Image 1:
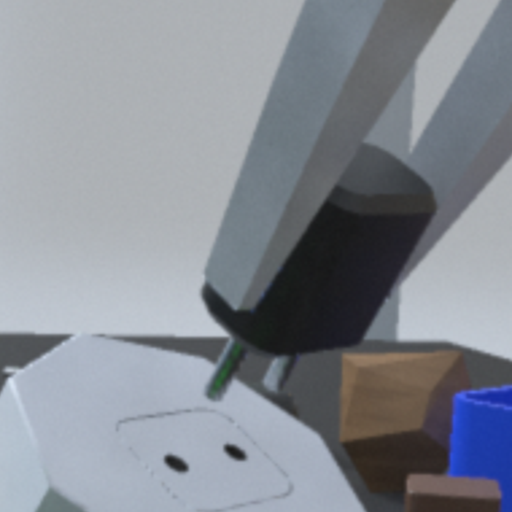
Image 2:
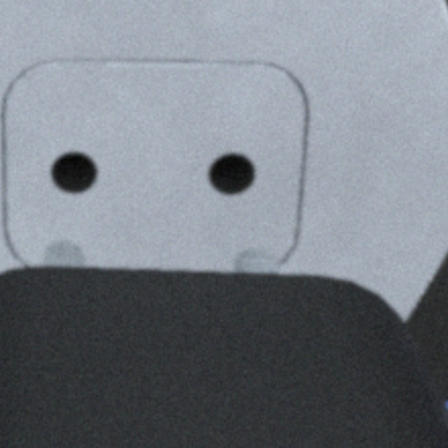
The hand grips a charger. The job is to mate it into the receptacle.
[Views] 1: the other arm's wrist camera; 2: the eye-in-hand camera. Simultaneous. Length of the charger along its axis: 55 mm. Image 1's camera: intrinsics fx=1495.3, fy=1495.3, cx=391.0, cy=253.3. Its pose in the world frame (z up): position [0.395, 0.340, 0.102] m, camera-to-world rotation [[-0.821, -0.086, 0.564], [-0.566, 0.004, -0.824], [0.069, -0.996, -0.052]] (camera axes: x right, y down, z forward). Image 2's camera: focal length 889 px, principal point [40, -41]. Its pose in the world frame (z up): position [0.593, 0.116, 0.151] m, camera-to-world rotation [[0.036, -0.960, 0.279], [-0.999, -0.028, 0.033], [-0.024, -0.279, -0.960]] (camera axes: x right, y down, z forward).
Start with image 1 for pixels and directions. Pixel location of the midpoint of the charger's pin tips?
[242, 391]

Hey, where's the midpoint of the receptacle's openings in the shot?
[206, 458]

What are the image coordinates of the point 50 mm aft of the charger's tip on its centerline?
[353, 188]

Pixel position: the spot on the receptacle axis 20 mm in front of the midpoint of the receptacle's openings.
[251, 383]

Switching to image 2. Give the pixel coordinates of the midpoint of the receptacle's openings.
[152, 173]

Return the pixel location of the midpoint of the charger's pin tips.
[158, 260]

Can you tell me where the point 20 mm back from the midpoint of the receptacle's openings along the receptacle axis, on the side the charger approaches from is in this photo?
[172, 273]

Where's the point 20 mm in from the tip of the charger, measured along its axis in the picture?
[174, 404]

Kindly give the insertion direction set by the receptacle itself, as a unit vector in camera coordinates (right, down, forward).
[0.03, -0.26, 0.97]

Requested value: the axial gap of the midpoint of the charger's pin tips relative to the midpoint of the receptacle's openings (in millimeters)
18 mm

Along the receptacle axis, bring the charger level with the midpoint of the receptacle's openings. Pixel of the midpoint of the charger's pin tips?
[142, 173]

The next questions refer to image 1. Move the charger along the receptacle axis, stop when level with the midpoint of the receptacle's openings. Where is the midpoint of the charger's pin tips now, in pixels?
[202, 458]

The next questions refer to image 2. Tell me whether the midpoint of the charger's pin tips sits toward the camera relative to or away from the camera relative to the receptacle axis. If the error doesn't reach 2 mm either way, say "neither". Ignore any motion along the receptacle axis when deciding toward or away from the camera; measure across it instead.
neither

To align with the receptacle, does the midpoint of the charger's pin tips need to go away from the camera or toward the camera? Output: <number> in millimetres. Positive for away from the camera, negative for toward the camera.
0

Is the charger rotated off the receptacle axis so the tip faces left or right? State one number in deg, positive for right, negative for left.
+2

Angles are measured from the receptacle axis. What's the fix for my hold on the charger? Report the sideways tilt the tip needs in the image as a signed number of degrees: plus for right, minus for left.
-2°

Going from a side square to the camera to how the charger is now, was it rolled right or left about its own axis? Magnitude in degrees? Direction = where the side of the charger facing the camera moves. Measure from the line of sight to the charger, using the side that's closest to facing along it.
right, 7 degrees

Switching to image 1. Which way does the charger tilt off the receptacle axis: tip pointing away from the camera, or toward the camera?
away

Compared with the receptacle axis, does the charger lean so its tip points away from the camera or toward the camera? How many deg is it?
away, 2 degrees
